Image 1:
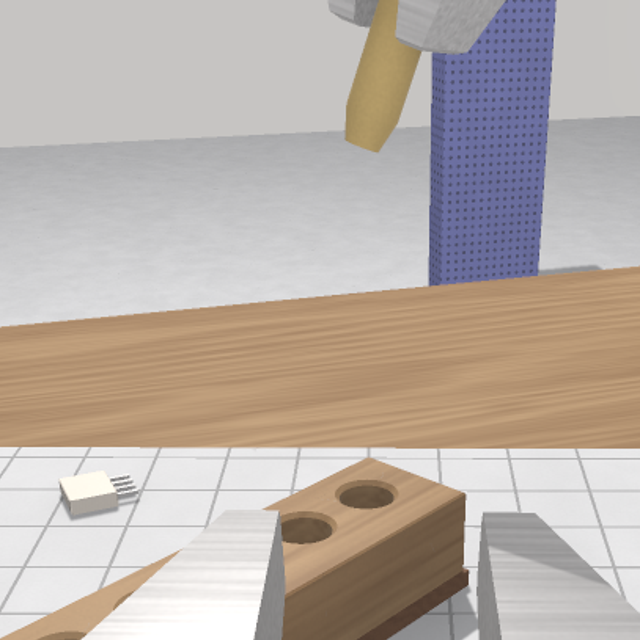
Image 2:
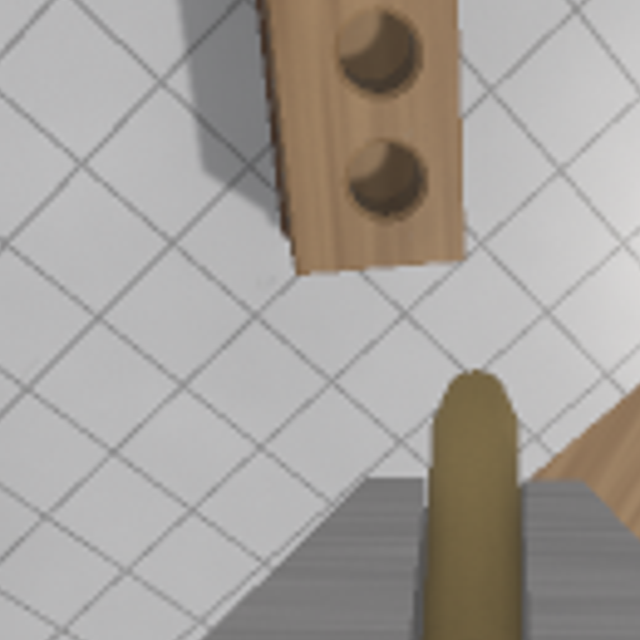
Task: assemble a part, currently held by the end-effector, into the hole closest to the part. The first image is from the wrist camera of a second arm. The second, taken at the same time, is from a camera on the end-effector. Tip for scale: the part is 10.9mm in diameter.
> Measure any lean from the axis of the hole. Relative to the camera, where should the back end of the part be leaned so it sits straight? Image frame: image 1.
Toward the camera
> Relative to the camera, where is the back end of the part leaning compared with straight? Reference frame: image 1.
Away from the camera
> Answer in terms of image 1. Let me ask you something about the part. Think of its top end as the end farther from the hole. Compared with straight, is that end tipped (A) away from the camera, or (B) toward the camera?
A
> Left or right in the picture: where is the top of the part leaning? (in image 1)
Right
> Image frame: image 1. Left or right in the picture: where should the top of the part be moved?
Left
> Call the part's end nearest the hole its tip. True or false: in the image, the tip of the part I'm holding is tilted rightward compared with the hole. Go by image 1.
False
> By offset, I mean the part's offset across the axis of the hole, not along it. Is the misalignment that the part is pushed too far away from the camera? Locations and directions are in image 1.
Yes
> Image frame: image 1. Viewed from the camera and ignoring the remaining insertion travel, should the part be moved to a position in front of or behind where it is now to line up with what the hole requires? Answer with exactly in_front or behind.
in_front
